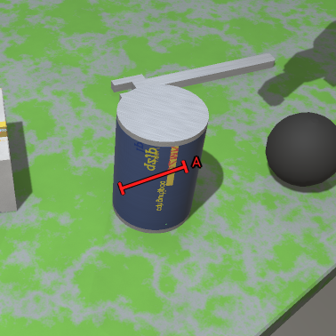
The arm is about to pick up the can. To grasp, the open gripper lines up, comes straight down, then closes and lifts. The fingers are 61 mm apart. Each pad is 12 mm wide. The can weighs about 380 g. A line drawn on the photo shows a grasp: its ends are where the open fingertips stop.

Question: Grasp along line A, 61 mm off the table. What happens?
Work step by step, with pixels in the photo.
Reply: Open fingertips: (121, 188) and (184, 166)
Way in: a finger hits the can at (188, 117).
Answer: A finger hits the can on the way in.
